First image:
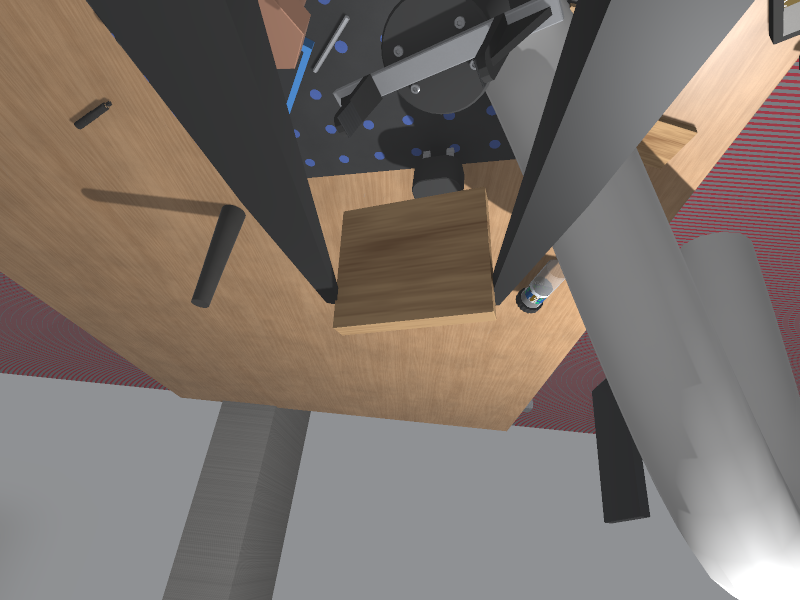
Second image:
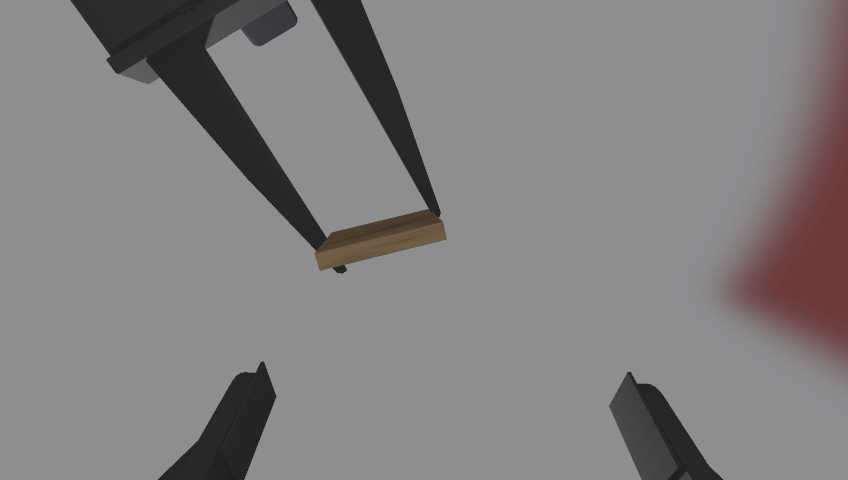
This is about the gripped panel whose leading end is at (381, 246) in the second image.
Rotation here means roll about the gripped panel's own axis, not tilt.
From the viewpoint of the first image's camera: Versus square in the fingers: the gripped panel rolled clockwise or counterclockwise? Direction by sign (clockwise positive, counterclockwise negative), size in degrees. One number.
-17
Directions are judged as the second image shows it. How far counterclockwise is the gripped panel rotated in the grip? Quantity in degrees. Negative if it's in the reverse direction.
-17
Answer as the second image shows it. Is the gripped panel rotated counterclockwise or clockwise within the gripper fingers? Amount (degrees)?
clockwise, 17 deg
